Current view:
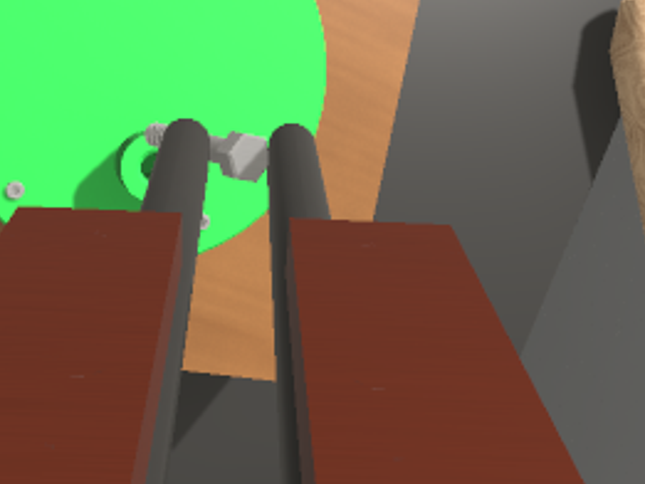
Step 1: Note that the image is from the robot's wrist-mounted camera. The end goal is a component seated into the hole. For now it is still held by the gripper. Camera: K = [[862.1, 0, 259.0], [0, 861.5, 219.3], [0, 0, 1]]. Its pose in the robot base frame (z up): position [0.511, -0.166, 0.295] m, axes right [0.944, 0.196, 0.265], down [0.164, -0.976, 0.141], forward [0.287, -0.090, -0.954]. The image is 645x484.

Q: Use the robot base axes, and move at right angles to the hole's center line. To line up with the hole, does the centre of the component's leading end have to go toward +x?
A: yes

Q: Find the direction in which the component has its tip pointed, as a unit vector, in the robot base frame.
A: [-0.32, 0.01, -0.95]

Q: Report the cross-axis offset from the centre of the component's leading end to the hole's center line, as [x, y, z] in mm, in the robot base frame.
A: [4.2, -7.6, 0.0]

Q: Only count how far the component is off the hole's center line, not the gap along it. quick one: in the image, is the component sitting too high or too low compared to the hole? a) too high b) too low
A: a

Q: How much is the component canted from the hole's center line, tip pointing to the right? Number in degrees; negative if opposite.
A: -18

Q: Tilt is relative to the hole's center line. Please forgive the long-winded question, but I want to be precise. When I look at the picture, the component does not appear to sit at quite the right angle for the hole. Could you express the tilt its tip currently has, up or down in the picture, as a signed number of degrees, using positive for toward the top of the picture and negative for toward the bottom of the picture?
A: +4°

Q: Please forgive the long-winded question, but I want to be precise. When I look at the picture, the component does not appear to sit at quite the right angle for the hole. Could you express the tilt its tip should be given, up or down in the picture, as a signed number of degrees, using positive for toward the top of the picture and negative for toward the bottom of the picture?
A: -4°

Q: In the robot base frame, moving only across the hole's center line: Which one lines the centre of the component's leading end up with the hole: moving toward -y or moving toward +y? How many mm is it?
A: -y, 8 mm

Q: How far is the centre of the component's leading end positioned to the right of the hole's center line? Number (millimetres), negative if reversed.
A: -3

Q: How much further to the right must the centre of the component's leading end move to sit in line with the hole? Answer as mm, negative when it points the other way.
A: 3

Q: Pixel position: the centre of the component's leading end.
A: [154, 134]

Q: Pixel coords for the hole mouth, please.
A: [156, 168]

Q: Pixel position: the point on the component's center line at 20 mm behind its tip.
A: [203, 146]

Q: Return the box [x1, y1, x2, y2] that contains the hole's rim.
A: [141, 153, 170, 182]

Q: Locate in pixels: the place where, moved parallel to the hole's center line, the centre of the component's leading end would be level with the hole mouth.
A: [143, 131]

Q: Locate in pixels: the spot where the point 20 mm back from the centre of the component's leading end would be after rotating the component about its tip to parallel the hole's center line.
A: [171, 139]
